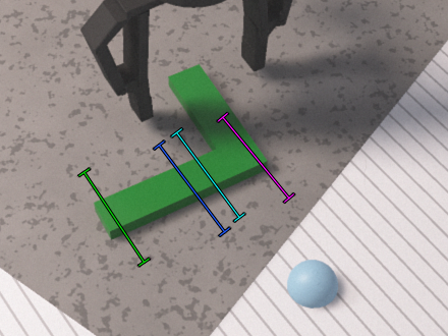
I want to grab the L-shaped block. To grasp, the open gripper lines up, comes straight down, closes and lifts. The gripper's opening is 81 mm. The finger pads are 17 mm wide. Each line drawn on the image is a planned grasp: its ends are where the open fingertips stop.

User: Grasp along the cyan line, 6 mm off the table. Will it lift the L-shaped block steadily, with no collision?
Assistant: Yes
